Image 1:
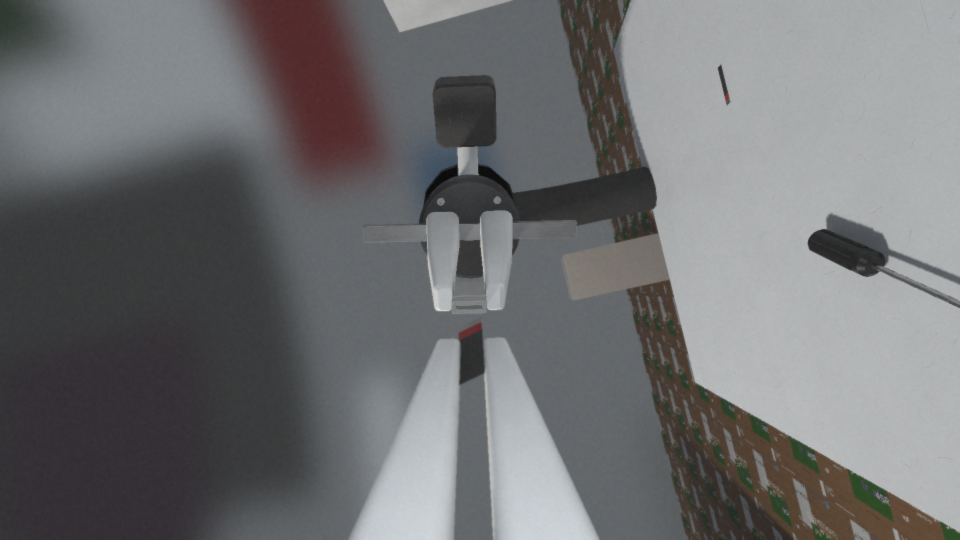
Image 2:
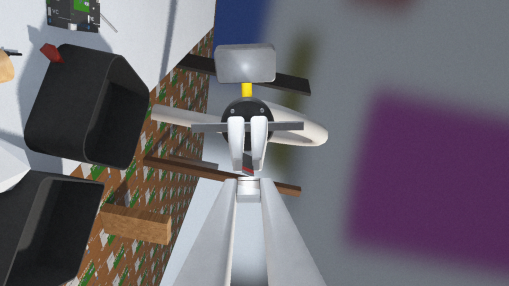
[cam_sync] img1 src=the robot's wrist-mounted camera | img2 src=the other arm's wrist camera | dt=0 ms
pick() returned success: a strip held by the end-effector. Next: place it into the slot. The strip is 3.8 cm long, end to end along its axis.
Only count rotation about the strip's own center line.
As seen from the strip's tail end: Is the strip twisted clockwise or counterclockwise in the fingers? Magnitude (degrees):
Counterclockwise, 26°

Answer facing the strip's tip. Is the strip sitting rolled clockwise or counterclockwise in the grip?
Clockwise

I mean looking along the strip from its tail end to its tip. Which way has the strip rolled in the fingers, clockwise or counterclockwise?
Counterclockwise
